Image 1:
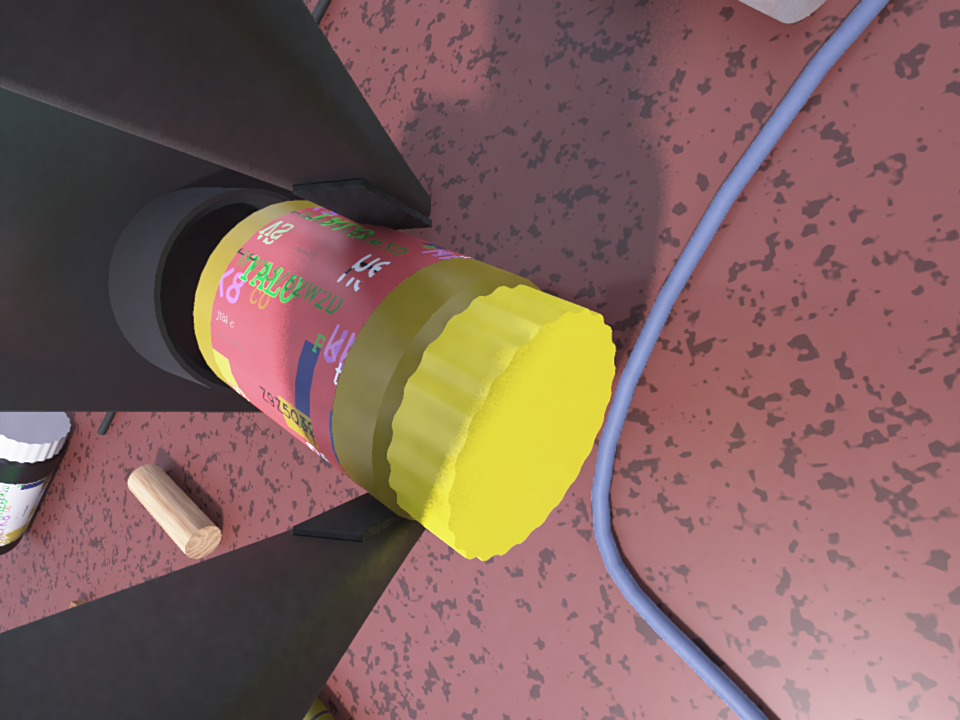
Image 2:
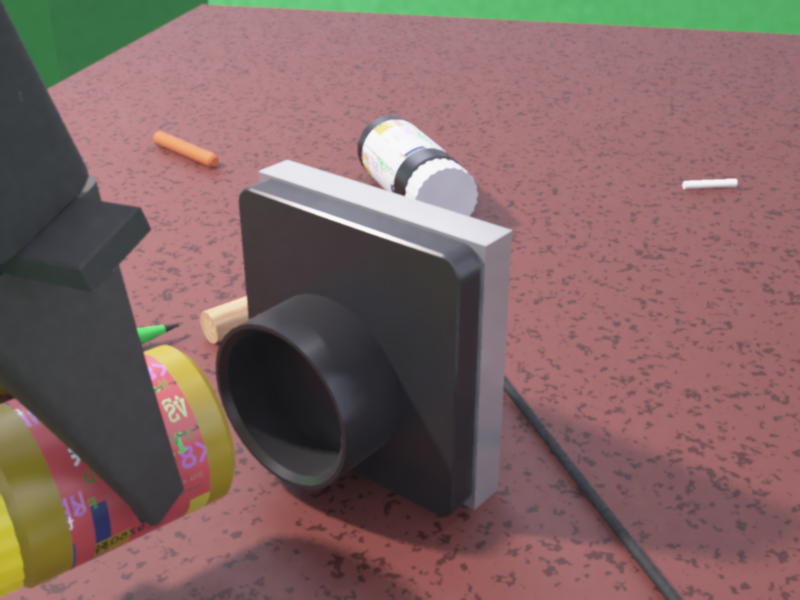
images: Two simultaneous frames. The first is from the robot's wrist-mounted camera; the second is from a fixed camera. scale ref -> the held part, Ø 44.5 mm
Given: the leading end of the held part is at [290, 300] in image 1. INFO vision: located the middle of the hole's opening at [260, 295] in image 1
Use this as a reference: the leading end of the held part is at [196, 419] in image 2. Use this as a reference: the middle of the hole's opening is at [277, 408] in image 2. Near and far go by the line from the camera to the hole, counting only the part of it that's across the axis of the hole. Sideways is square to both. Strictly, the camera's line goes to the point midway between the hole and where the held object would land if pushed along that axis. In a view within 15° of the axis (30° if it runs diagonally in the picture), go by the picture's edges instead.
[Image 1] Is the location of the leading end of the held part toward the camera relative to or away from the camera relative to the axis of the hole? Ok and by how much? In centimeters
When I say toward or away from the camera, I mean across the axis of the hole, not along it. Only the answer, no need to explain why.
1.26 cm toward
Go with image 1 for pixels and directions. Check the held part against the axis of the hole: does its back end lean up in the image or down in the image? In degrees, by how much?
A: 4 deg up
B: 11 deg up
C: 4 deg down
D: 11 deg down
D
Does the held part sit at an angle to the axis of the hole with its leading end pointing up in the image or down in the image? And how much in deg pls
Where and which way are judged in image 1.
11 deg up
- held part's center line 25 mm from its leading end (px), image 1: [362, 339]
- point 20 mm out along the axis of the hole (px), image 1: [307, 304]
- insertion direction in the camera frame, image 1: [-0.80, -0.18, 0.57]
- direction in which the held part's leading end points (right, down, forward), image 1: [-0.75, -0.37, 0.55]
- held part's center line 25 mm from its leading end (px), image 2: [110, 455]
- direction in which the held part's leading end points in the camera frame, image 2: [0.77, -0.30, 0.56]
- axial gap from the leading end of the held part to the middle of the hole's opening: 3.04 cm
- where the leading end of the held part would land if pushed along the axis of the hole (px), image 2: [275, 373]
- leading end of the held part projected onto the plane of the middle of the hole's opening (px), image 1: [216, 285]
